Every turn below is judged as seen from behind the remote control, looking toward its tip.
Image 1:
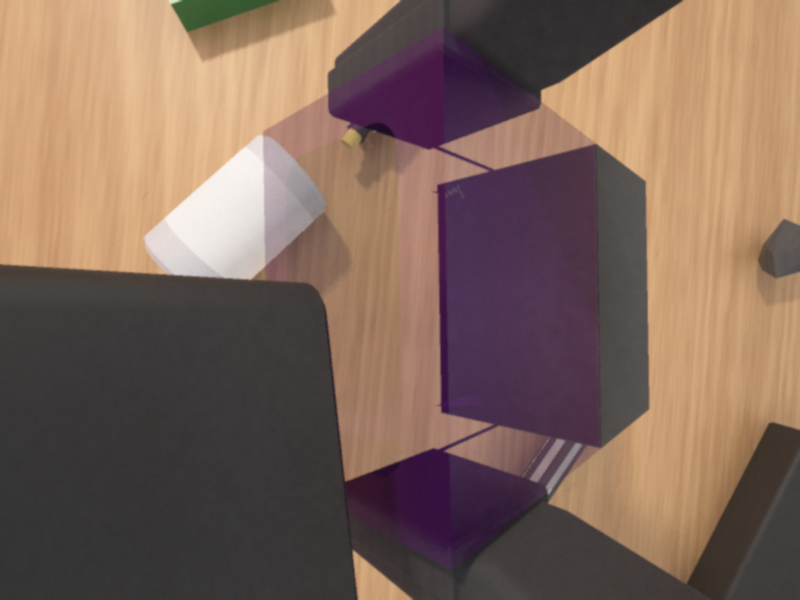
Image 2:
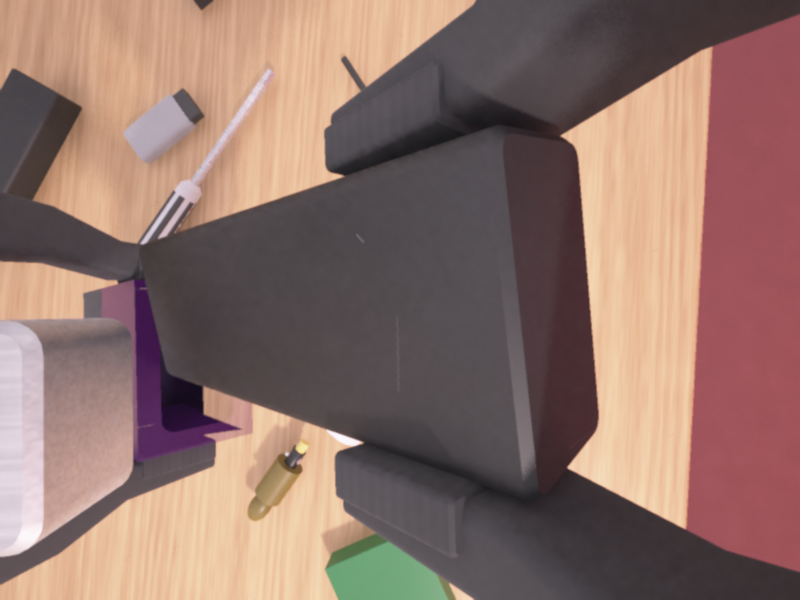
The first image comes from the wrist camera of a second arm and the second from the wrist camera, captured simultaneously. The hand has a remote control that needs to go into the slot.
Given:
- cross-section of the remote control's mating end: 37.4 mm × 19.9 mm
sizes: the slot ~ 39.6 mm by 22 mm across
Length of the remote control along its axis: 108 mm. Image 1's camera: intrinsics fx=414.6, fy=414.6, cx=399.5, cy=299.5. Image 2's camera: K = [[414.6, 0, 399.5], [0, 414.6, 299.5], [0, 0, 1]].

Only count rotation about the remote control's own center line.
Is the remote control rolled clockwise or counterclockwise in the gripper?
counterclockwise
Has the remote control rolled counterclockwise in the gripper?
yes
